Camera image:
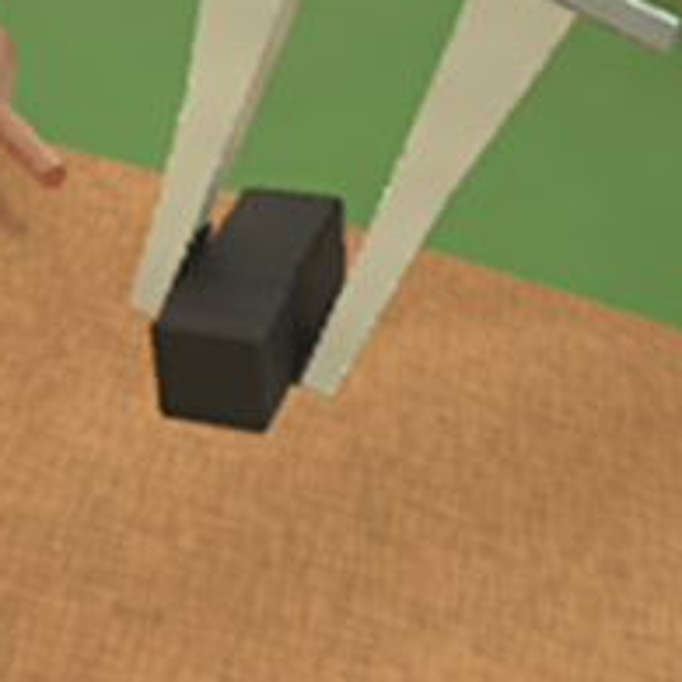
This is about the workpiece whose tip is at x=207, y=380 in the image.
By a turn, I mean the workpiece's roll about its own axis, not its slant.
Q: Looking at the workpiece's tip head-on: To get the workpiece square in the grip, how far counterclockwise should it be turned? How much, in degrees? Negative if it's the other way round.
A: -22
